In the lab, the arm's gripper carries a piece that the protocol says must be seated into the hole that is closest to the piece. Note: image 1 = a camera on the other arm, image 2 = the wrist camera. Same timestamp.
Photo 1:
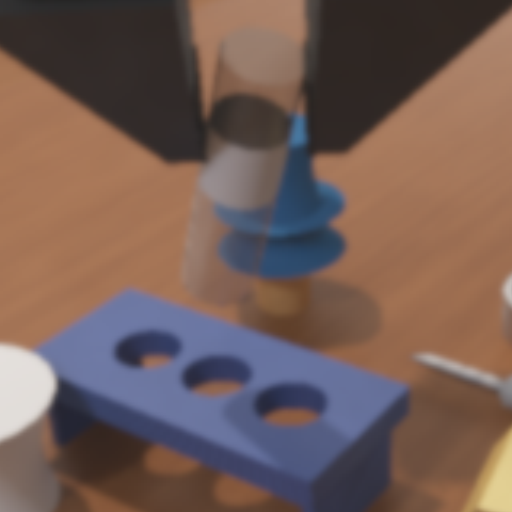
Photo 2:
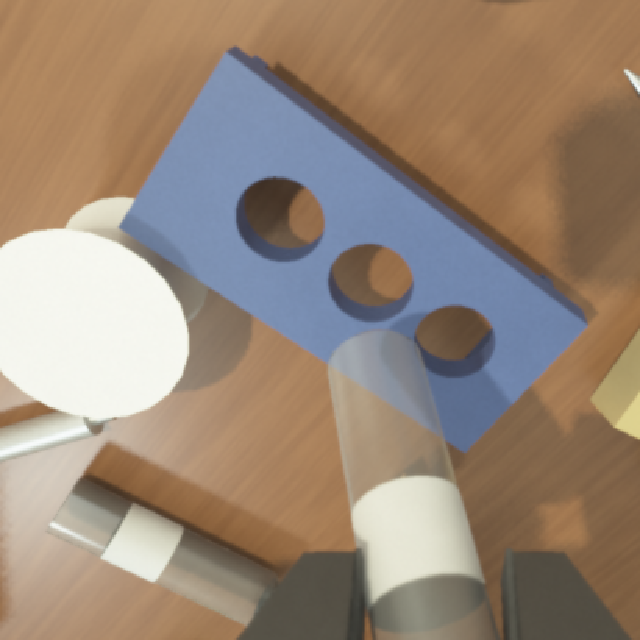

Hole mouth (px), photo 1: (216, 375)
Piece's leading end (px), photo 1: (217, 281)
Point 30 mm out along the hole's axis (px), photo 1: (205, 257)
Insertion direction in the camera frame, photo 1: [0.04, 0.82, 0.57]
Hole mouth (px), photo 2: (370, 284)
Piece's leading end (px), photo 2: (373, 360)
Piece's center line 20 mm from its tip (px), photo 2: (395, 457)
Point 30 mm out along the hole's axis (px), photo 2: (357, 359)
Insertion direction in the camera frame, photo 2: [0.00, -0.48, 0.88]
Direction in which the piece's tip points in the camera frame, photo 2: [-0.21, -0.72, 0.66]
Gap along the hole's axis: 26 mm
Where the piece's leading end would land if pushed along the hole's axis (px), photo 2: (382, 296)
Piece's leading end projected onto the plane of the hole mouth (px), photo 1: (226, 380)

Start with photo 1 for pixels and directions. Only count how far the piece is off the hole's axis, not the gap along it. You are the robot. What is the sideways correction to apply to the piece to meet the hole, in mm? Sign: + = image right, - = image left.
-2 mm

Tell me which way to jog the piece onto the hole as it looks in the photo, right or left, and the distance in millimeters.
Left, 2 millimeters

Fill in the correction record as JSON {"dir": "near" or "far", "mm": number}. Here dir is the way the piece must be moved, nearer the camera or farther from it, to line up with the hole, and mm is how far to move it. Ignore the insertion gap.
{"dir": "far", "mm": 3}

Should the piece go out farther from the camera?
Yes

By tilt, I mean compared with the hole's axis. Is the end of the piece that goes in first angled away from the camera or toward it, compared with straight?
away

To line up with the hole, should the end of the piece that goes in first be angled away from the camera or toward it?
toward

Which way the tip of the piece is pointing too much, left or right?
It points too much to the left.

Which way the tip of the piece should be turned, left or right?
It should be turned to the right.
